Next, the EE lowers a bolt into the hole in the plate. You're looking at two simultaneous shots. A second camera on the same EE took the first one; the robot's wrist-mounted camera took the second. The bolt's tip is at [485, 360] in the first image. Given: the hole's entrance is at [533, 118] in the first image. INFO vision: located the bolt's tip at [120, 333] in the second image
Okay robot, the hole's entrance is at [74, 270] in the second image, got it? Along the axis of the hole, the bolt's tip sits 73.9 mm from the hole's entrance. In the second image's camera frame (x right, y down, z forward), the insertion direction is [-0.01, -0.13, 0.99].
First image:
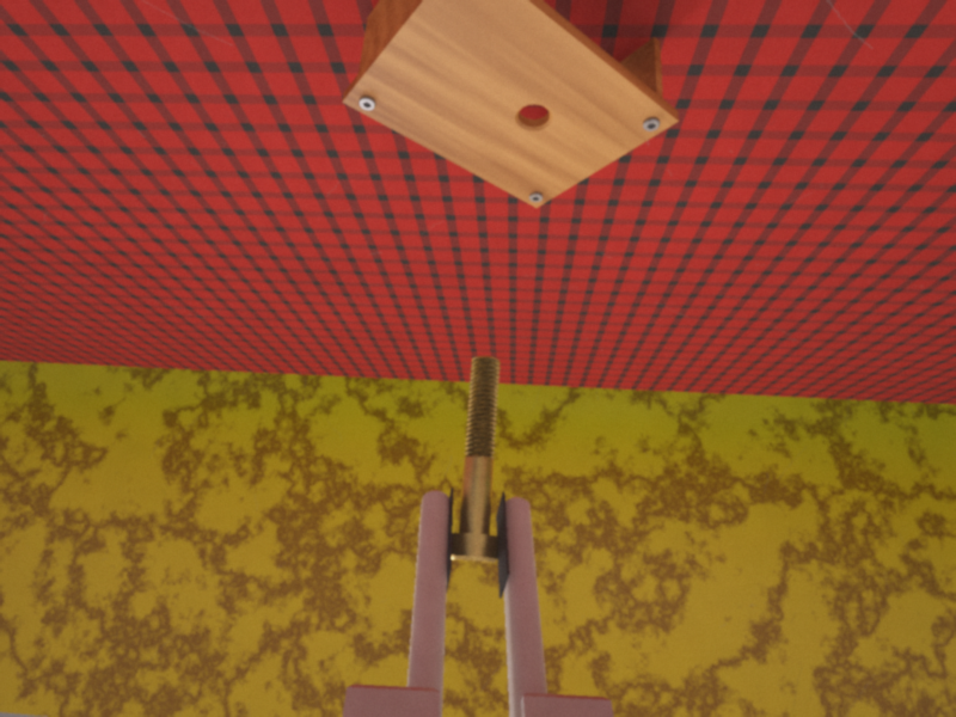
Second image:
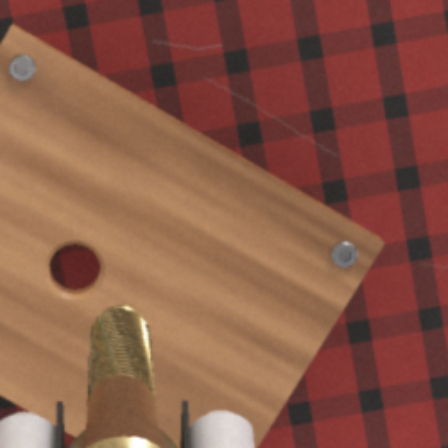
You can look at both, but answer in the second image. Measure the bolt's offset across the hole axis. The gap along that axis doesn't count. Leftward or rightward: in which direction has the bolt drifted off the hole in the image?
Rightward
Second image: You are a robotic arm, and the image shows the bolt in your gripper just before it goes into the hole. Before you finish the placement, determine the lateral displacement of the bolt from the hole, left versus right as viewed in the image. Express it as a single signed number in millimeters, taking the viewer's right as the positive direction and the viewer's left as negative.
+8.3 mm
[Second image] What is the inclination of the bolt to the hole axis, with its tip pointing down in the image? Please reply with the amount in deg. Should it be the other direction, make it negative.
0
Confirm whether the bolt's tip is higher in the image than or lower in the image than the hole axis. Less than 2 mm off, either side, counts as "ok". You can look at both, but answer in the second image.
higher
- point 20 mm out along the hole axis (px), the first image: [531, 173]
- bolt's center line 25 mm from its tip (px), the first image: [479, 450]
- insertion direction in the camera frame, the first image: [0.07, -0.94, 0.34]
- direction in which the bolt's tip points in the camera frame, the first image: [0.07, -0.94, 0.34]
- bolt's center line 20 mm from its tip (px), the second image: [121, 386]
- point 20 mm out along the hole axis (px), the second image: [70, 301]
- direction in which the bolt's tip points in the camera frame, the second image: [-0.01, -0.14, 0.99]
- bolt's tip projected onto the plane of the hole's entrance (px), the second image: [119, 210]
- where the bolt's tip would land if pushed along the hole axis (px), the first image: [500, 139]
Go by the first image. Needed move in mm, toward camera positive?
9.8 mm
